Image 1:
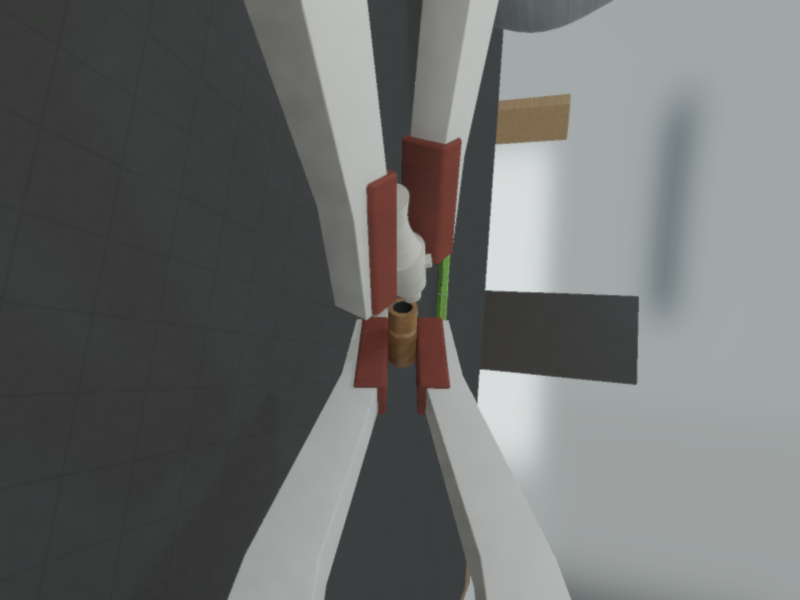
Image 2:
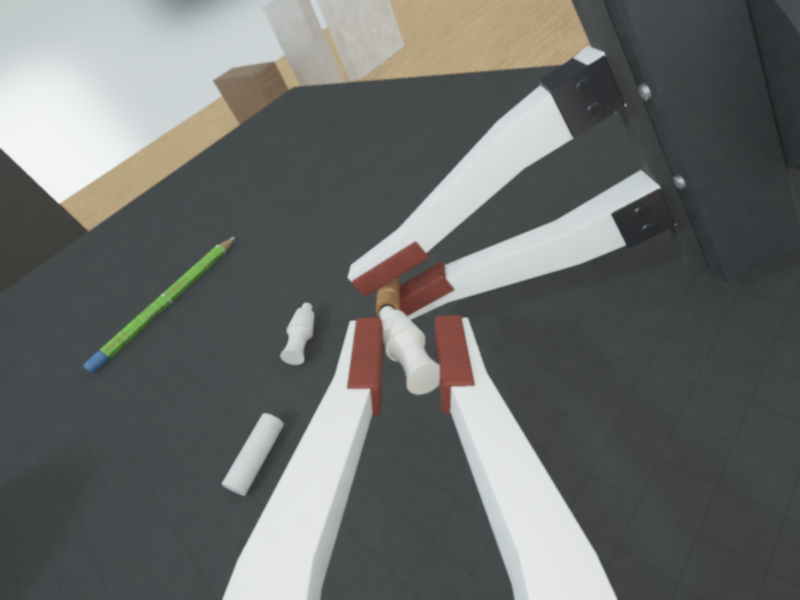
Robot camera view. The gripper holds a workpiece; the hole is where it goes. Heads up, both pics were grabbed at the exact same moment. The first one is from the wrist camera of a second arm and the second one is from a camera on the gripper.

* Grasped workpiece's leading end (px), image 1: x=412, y=295
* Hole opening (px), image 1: x=402, y=307
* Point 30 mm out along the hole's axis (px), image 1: x=403, y=220
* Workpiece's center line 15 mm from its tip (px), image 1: x=402, y=263
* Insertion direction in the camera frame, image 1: [0.00, 0.79, 0.61]
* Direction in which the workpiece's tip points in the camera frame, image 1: [0.20, 0.58, 0.79]
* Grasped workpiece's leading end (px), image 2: x=386, y=312
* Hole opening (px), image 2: x=387, y=310
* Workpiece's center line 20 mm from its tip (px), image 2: x=405, y=344
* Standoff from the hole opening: 5.8 mm
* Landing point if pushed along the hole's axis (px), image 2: x=387, y=303
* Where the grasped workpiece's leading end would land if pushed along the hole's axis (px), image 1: x=411, y=310

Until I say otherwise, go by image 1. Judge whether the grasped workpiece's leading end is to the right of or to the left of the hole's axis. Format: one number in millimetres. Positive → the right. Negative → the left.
+2.9

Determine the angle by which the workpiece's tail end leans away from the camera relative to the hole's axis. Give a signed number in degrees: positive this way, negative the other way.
-16.5

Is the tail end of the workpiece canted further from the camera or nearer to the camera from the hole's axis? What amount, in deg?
16.5° nearer

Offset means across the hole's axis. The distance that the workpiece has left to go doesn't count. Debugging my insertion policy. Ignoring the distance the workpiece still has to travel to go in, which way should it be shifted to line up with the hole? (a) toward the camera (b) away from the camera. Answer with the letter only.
b

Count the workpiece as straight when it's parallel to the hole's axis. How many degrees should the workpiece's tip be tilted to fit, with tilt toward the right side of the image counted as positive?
-11.5°

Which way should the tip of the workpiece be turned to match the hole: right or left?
Left
